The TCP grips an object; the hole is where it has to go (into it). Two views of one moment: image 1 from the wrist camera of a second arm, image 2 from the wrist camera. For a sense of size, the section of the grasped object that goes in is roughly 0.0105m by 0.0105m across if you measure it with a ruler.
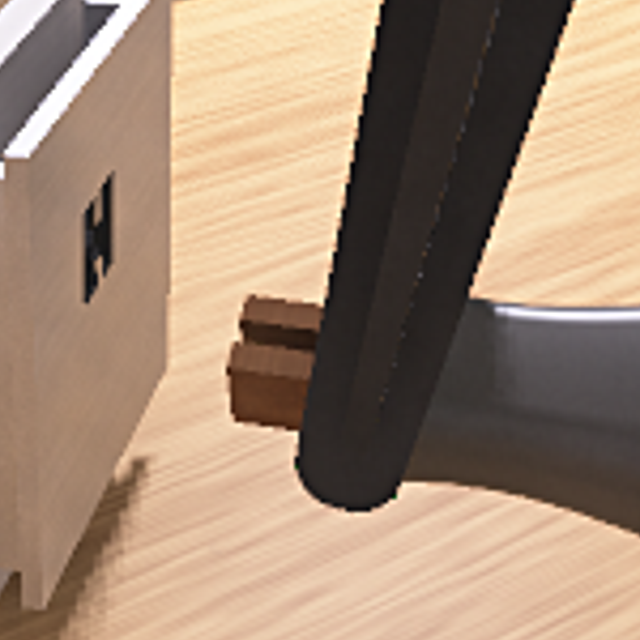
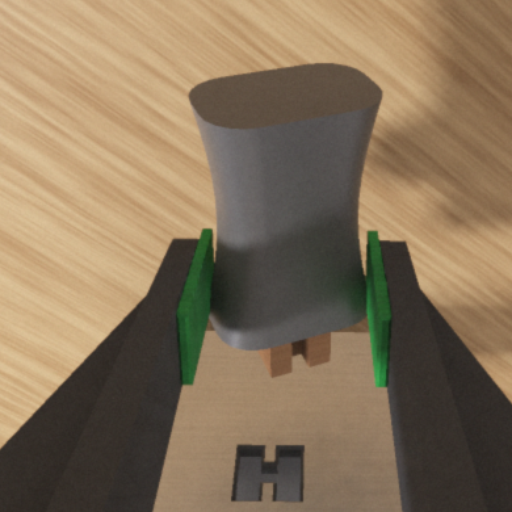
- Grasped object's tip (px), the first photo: (238, 358)
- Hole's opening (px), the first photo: (98, 238)
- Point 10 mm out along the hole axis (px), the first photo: (183, 250)
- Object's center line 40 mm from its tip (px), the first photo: (593, 408)
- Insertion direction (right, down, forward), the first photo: [-0.97, -0.15, 0.21]
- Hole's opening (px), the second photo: (268, 472)
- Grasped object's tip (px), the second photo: (289, 350)
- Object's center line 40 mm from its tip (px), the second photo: (286, 141)
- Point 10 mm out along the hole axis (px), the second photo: (267, 431)
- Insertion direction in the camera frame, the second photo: [-0.01, 0.83, 0.55]
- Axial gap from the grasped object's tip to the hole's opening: 18 mm
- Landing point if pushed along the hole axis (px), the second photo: (290, 422)
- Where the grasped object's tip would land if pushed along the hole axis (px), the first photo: (91, 336)
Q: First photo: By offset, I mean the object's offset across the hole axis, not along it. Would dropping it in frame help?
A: No
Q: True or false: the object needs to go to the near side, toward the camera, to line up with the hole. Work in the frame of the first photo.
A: True
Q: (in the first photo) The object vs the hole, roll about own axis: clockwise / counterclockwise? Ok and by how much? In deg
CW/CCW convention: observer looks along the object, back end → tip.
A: Counterclockwise, 22.5 degrees
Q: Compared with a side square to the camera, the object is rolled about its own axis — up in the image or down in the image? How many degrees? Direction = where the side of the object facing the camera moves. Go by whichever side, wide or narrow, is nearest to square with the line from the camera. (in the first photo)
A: Up, 35.7 degrees
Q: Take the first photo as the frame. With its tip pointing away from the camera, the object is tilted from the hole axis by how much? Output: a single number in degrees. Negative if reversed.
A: -0.2
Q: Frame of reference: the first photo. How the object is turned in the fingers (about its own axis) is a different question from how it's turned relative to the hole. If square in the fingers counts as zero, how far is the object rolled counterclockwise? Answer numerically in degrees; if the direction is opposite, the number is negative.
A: 22.5
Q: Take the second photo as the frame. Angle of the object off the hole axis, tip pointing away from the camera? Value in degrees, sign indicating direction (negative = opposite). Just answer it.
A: 0.0
